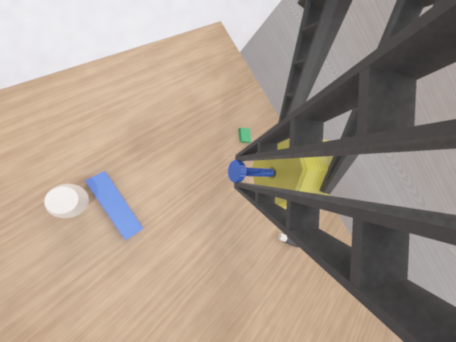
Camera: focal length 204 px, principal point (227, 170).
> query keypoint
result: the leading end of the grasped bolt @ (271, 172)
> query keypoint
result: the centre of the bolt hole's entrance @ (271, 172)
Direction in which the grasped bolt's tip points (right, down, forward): [0.82, 0.04, 0.57]
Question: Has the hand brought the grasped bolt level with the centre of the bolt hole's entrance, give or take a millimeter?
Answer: Yes
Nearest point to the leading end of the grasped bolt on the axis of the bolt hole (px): (271, 172)
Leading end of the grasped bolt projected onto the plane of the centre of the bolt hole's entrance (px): (271, 172)
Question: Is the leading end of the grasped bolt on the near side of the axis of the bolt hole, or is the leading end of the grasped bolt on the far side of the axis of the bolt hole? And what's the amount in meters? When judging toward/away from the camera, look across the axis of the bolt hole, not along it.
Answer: 0.000 m
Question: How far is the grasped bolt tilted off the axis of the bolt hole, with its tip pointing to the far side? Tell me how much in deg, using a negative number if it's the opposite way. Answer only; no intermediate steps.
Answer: 8
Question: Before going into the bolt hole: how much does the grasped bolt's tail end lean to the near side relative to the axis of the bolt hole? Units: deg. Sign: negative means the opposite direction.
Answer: 8
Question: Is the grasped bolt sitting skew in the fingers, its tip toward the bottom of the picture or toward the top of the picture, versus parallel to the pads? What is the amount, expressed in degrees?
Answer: 0°
